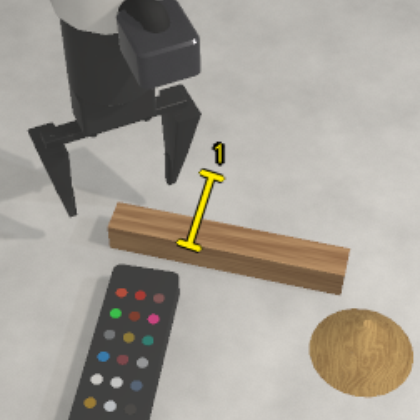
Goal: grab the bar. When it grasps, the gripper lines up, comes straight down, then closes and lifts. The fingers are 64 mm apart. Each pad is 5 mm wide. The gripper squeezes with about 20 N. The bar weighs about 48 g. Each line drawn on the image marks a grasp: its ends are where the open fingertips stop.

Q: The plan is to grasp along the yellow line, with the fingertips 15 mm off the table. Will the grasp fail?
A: Yes
